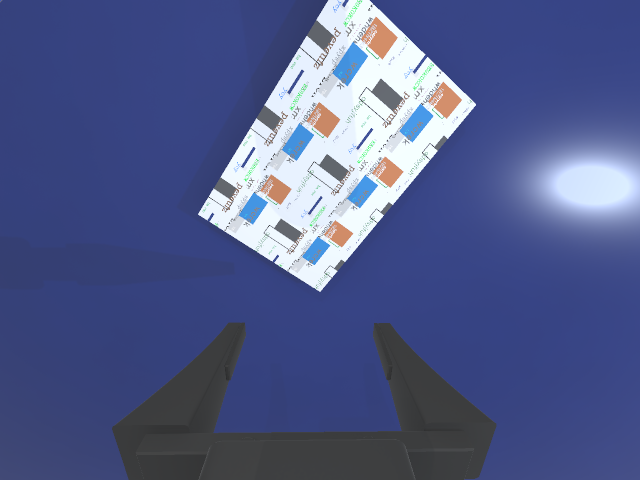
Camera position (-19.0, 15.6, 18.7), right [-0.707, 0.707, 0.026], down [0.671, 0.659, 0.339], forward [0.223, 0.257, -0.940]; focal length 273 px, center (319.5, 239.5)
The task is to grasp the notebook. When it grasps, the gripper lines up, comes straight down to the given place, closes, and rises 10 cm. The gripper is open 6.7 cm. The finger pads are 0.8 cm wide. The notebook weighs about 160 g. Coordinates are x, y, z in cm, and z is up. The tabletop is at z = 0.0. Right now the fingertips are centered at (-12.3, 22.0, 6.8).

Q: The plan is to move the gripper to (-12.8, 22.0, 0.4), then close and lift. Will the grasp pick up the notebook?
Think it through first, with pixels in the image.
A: Open fingertips: (270, 269) and (360, 270)
Their height above the table: 0.4 cm
Way in: clear.
The fingers overlap it by 0.9 cm from their tips.
They meet a corner or a slope.
That's too steep for friction to hold.
Answer: No.

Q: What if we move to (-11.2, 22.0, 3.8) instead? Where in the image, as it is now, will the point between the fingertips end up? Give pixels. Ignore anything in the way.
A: (298, 309)

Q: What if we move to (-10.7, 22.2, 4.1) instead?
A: (295, 319)

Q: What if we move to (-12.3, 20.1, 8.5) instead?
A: (279, 329)

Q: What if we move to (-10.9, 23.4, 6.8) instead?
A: (310, 358)
